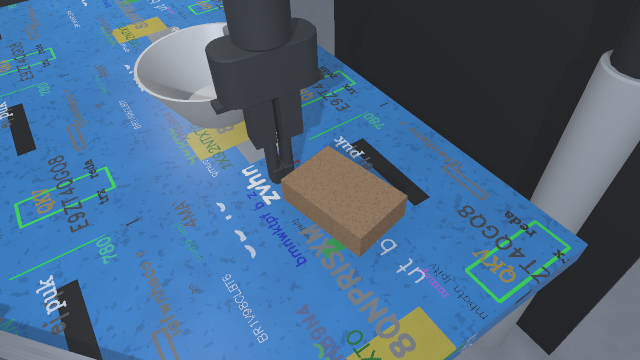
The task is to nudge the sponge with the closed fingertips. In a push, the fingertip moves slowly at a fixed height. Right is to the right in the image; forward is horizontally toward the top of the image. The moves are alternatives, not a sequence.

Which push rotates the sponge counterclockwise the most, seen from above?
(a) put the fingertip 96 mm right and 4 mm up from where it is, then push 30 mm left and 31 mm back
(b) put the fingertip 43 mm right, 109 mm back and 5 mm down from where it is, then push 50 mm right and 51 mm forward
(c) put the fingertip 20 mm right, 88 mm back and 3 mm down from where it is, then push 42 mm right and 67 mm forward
(b)

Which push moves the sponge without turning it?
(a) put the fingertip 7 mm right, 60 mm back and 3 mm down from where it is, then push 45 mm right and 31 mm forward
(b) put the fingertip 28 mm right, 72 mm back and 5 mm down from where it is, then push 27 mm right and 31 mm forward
(b)

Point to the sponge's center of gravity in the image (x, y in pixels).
(342, 197)

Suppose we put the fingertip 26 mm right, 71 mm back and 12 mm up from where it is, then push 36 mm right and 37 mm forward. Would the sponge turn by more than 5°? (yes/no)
no

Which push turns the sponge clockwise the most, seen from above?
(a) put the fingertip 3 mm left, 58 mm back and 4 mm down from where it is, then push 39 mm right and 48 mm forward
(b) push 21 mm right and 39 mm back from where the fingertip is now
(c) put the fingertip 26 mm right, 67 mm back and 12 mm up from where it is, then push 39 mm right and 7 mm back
(a)
